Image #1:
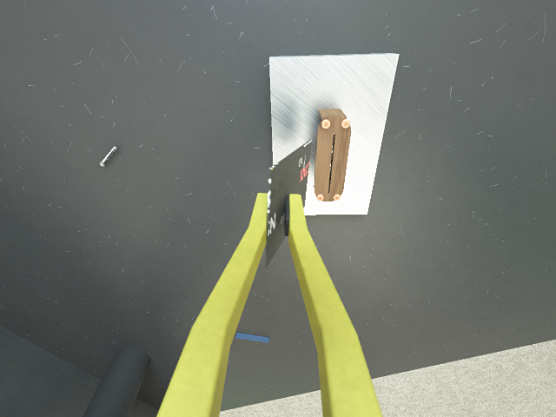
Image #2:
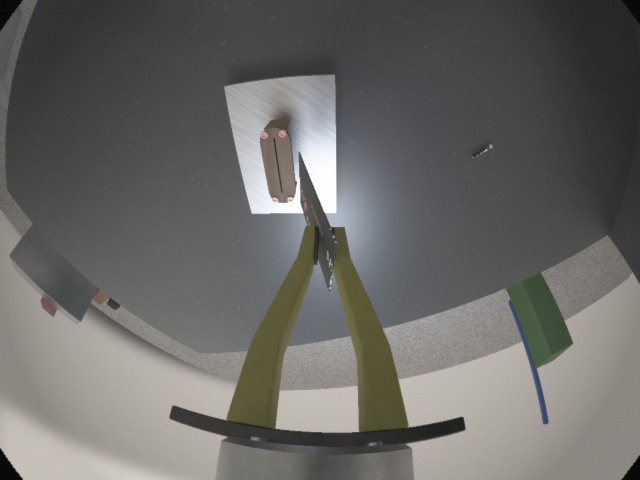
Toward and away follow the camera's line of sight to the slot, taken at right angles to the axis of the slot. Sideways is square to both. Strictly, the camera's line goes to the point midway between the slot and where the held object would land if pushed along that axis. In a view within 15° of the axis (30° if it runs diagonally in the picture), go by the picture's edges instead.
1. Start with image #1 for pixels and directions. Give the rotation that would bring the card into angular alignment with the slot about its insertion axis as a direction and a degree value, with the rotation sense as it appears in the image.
anticlockwise 3 deg
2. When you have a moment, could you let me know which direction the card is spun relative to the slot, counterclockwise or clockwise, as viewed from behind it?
Clockwise
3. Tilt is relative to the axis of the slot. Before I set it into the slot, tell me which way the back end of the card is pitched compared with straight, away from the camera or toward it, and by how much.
Toward the camera by 14°
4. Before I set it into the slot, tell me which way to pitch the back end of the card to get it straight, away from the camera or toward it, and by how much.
Away from the camera by 14°
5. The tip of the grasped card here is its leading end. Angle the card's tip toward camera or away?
toward
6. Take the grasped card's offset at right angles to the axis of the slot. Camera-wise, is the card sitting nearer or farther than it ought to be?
nearer
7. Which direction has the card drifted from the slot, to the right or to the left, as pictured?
It has drifted to the left.
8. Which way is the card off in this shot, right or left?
It's off to the left.
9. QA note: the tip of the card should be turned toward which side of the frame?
Left
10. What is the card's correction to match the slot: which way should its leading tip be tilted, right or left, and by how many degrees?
Left, 14 degrees
